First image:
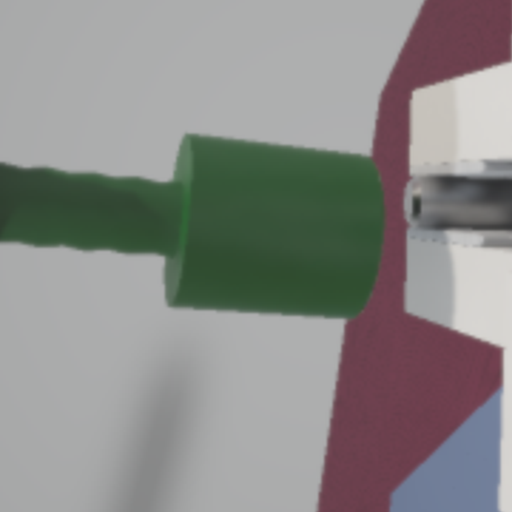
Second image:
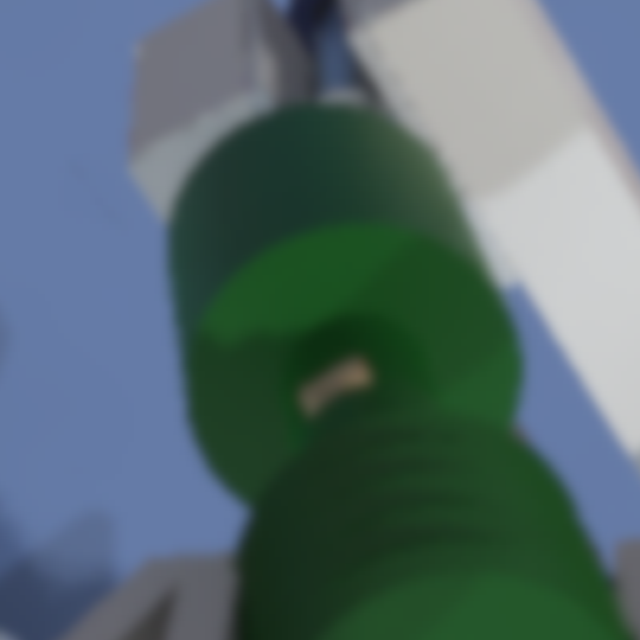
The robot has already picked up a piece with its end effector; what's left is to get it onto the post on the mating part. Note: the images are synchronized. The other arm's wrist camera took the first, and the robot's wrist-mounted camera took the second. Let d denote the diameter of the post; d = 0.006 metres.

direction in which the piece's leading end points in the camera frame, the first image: [0.95, 0.10, 0.30]
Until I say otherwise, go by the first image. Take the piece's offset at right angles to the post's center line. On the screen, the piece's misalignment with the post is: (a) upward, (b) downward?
(b) downward
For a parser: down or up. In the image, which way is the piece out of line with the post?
down
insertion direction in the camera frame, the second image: [0.01, -0.17, 0.99]
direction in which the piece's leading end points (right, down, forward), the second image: [-0.13, -0.26, 0.96]
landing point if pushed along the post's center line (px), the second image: (318, 212)
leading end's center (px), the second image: (315, 241)
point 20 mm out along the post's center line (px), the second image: (342, 232)
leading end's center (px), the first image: (357, 236)
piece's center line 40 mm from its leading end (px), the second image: (413, 585)
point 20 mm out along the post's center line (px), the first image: (230, 195)
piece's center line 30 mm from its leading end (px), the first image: (70, 209)
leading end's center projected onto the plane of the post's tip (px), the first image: (413, 238)
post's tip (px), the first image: (408, 201)
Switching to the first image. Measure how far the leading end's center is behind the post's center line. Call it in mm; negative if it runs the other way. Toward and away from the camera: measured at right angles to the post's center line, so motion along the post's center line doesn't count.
-3.0
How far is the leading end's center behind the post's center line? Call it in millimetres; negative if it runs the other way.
-3.0
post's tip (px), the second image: (348, 138)
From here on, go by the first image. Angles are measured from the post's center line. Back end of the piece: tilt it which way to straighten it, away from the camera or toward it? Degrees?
Away from the camera, 9°
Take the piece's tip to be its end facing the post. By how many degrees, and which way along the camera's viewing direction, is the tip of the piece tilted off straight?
9° away from the camera
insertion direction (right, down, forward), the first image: [0.99, 0.03, 0.15]
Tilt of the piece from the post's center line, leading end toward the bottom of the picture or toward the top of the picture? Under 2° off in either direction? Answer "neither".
down
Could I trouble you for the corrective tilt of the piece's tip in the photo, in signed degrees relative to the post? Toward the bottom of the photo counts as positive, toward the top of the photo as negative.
-4°
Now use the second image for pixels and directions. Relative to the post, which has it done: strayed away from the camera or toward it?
away
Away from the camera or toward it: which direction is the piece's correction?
Toward the camera.
